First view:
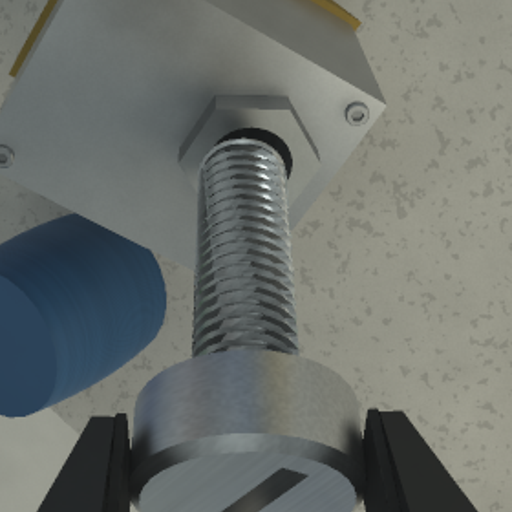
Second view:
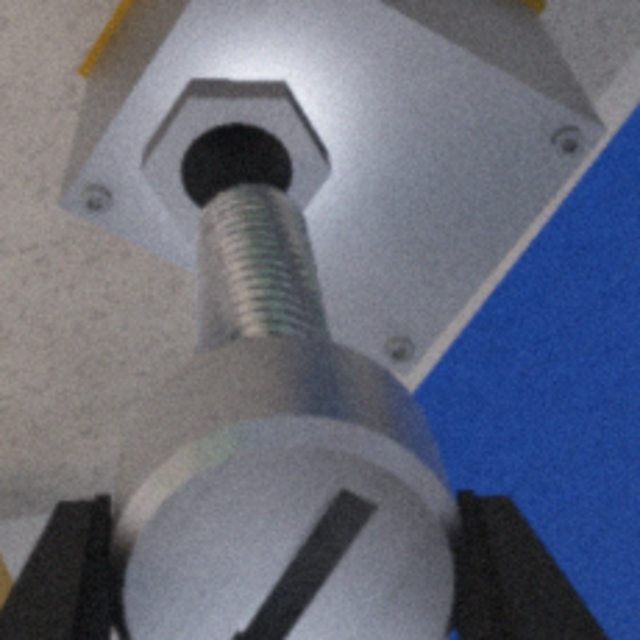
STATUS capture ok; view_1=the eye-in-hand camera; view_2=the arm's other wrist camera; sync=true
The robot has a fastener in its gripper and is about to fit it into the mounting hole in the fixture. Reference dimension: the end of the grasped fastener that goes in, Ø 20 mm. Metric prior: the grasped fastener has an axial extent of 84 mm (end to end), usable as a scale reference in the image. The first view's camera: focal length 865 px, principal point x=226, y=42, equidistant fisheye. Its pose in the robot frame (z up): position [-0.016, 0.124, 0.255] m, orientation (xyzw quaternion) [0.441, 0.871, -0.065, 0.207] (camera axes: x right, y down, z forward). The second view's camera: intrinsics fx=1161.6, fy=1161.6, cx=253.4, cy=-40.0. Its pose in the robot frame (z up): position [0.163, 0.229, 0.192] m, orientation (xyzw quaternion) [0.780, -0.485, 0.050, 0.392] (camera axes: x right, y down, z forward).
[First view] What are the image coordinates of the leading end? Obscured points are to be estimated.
x=242, y=170
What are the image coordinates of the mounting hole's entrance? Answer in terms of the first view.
x=250, y=165
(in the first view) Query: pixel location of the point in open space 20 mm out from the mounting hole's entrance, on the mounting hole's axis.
x=254, y=209
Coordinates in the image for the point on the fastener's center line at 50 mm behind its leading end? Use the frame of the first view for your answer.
x=245, y=343
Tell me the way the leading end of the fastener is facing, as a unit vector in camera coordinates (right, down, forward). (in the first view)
[0.00, -0.52, 0.85]
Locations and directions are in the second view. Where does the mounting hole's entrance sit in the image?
x=236, y=172
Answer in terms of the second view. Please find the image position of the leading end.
x=251, y=234
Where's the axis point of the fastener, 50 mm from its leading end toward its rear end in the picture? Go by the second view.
x=269, y=401
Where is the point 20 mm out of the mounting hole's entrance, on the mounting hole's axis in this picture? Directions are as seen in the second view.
x=237, y=237
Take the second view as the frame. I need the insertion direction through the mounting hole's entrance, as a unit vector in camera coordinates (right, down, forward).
[-0.02, -0.37, 0.93]
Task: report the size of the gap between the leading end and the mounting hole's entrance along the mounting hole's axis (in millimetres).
11.6 mm
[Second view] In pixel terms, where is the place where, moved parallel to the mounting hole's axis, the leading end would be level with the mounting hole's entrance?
x=249, y=196
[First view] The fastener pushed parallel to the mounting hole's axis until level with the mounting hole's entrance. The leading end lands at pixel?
x=240, y=146
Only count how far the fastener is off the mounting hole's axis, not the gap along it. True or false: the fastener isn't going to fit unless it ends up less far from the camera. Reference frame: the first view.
False
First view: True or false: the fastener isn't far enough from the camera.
True
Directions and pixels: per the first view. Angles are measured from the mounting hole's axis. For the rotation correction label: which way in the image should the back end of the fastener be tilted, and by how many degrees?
Right, 2°
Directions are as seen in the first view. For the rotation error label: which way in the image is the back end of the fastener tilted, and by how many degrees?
Left, 2°
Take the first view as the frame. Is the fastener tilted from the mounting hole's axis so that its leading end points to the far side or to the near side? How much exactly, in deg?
near side, 9°
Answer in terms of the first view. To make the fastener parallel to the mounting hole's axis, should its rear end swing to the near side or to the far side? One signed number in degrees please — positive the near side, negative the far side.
9
